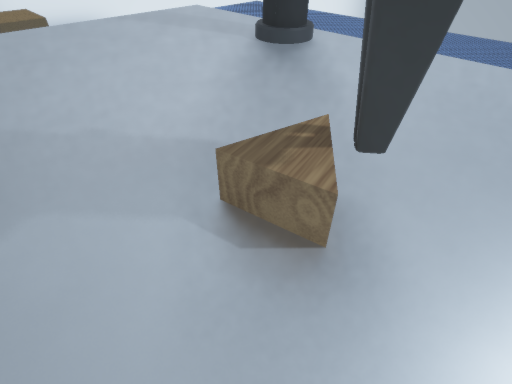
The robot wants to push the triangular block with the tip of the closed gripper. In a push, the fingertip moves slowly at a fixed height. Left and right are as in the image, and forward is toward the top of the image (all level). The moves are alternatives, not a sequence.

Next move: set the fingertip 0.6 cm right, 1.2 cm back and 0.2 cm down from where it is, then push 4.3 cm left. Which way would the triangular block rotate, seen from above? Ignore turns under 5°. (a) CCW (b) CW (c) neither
c

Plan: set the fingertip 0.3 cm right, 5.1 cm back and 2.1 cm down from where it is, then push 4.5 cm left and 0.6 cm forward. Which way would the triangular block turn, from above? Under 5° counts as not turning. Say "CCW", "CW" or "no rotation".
CW

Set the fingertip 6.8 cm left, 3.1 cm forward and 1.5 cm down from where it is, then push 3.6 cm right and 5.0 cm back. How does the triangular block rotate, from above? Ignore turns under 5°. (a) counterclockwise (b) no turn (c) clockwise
c

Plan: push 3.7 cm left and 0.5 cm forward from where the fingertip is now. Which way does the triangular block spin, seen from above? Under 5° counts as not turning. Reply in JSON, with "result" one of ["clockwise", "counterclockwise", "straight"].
{"result": "counterclockwise"}

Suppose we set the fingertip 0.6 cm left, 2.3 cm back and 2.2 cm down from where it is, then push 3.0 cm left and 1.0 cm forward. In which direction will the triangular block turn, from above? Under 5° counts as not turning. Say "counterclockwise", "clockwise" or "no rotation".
no rotation
